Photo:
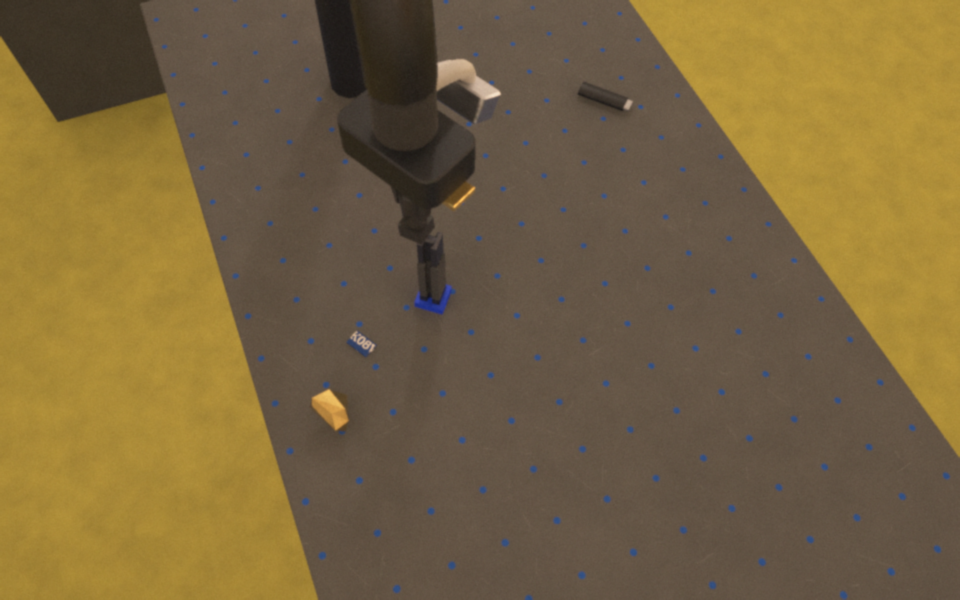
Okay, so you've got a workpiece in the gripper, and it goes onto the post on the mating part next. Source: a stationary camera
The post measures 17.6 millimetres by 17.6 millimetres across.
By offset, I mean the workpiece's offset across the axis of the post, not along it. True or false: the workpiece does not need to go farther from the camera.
True
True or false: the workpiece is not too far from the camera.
False
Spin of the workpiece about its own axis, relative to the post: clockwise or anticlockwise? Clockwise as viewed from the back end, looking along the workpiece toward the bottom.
Clockwise
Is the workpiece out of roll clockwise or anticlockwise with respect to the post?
Clockwise
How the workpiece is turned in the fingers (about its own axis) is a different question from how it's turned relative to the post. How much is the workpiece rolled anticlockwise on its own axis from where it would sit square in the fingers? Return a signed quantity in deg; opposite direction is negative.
10
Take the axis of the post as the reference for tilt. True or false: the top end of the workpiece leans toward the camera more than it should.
False
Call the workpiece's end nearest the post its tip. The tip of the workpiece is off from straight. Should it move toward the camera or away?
away
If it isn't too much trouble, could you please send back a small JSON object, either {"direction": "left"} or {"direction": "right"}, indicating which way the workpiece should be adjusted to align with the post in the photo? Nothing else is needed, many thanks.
{"direction": "right"}
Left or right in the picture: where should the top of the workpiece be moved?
Right
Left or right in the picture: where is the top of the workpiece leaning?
Left
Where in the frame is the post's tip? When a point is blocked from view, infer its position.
(429, 237)
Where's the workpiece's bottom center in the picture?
(417, 231)
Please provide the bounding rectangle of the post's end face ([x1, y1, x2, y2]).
[419, 229, 439, 245]
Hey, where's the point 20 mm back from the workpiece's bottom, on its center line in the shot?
(414, 214)
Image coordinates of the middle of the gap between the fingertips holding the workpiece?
(413, 208)
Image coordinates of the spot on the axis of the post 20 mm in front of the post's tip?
(428, 224)
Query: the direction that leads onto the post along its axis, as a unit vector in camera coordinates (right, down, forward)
[-0.02, 0.48, 0.88]
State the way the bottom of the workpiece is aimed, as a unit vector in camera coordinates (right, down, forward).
[0.07, 0.59, 0.80]
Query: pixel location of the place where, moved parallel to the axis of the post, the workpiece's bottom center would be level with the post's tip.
(417, 236)
